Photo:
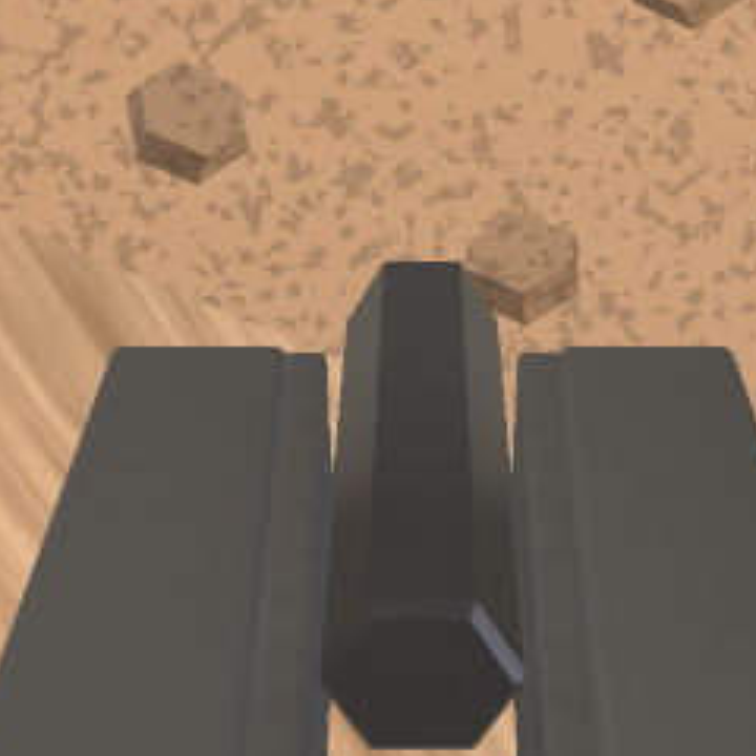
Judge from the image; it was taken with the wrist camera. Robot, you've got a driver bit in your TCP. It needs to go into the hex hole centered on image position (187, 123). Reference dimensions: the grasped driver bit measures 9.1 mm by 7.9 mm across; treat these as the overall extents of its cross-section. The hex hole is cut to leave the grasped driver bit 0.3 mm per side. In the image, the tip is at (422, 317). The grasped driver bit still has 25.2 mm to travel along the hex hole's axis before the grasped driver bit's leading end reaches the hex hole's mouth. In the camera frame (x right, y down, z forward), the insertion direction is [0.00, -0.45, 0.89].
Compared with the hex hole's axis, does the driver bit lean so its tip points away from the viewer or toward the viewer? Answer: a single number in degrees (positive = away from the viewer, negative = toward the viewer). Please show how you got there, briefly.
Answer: If it were straight, the driver bit would be seen about 27° from end-on
It's seen about 27° from end-on
Its rear end leans 27 - 27 = 0°
Answer: 0
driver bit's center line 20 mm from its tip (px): (422, 497)
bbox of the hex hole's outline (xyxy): [126, 63, 248, 182]
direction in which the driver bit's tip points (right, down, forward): [0.00, -0.45, 0.89]
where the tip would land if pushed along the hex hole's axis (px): (422, 165)
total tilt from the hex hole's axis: 0 degrees
